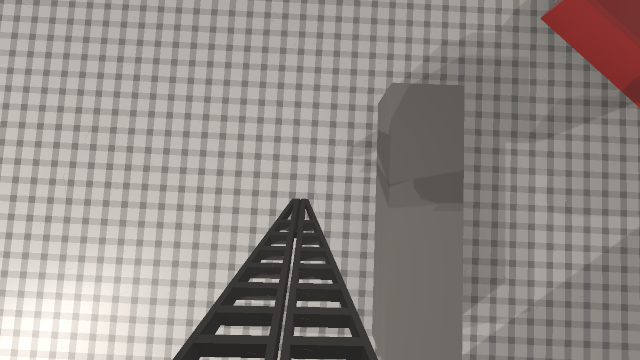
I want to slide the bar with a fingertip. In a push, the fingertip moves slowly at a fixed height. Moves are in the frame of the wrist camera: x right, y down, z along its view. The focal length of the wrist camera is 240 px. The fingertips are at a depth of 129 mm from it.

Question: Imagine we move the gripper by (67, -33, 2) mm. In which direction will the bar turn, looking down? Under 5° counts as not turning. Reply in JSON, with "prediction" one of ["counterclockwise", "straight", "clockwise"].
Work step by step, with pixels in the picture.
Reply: The push goes from (300, 201) to (422, 141).
In the picture, it goes mostly right.
The center of mass is at (414, 219). Projected to the push's height, it's at (422, 221).
The push's line passes above the center of mass.
Pushing right, above the center of mass, turns it clockwise.
Answer: {"prediction": "clockwise"}

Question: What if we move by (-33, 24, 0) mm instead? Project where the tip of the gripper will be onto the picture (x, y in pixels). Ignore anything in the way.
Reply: (239, 245)

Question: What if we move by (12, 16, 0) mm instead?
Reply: (322, 231)

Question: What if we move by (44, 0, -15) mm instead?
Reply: (390, 204)

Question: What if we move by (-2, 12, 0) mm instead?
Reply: (296, 225)

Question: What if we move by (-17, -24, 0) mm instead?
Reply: (269, 156)
